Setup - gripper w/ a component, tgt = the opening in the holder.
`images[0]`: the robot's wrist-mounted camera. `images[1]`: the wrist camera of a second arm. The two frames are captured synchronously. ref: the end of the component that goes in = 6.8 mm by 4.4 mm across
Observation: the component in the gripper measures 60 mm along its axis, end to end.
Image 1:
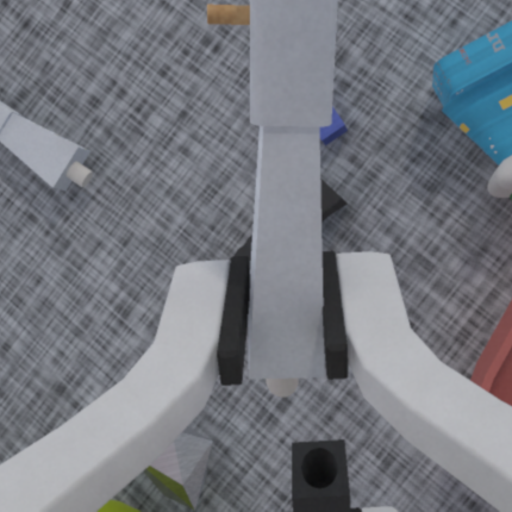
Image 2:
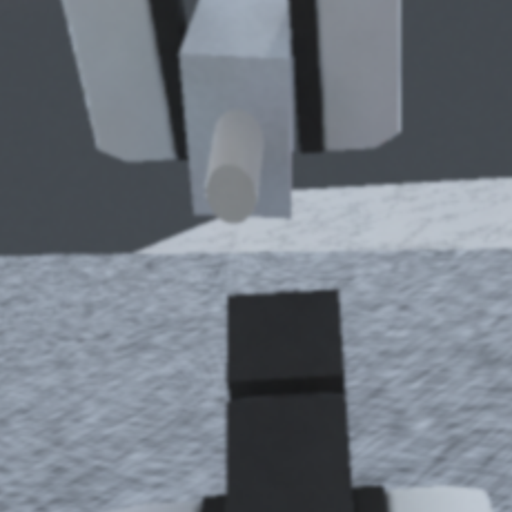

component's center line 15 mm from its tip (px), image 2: (246, 87)
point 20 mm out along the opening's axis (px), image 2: (282, 165)
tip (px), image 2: (231, 194)
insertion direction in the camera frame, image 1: [0.05, 0.89, 0.45]
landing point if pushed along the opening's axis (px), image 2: (230, 341)
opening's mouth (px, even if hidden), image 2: (288, 339)
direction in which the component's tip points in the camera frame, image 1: [-0.04, 0.91, 0.42]
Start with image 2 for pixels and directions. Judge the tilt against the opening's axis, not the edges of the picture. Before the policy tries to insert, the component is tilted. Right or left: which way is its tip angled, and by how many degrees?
Left, 5 degrees
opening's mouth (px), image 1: (319, 467)
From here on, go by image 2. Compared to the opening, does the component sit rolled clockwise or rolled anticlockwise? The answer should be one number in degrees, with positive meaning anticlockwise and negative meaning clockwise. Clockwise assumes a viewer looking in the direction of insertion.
3
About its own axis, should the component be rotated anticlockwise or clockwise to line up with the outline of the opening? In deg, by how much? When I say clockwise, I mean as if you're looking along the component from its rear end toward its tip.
clockwise, 3°
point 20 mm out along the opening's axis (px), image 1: (313, 357)
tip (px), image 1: (282, 381)
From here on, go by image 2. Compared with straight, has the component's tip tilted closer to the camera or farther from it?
Closer to the camera.
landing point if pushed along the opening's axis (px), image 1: (289, 470)
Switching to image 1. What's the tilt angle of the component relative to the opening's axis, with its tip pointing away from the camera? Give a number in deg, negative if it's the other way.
-2
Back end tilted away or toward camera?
away
